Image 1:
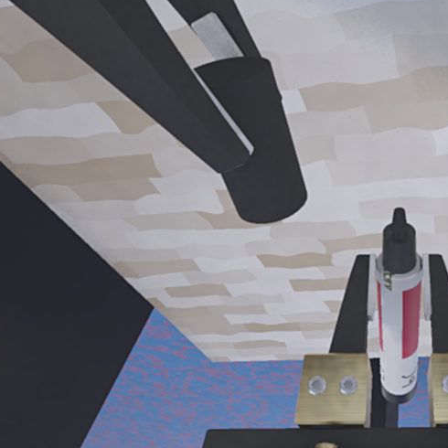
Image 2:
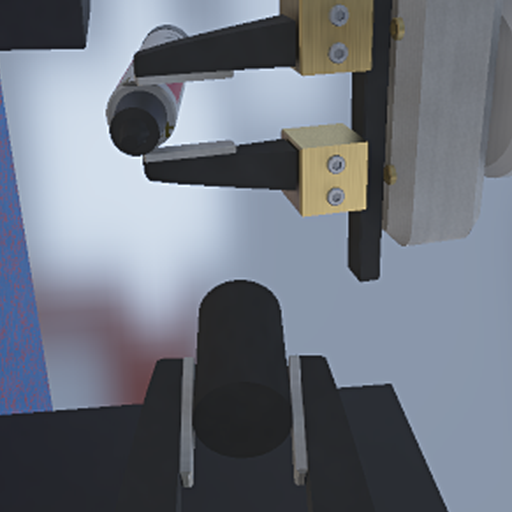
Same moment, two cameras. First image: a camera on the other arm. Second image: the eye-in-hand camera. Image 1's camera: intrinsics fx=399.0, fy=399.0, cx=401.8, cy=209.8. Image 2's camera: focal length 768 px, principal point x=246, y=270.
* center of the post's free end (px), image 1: x=399, y=210
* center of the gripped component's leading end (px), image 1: x=273, y=202
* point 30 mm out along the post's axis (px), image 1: x=399, y=120
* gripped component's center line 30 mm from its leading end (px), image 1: x=228, y=76
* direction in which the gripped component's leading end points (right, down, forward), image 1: [0.08, 0.78, 0.62]
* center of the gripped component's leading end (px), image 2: x=239, y=314
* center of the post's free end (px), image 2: x=129, y=144
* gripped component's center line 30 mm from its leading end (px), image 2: x=242, y=416
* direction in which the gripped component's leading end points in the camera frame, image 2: [-0.02, -0.51, 0.86]
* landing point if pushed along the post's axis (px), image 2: x=238, y=271
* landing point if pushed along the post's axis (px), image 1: x=287, y=260
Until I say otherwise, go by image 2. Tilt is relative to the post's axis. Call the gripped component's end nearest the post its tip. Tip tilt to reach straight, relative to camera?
5° away from the camera.
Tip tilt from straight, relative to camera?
5° toward the camera.
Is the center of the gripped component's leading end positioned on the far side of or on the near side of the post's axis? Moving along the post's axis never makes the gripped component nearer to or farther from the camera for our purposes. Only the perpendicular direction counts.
far side
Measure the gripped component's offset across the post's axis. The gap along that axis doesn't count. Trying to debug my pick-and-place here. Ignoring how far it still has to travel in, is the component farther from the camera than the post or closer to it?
Farther
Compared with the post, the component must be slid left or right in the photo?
Left
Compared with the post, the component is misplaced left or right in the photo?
Right
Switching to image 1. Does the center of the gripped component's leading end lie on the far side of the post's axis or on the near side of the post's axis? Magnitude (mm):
near side, 15.9 mm
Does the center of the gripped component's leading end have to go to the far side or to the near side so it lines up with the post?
far side
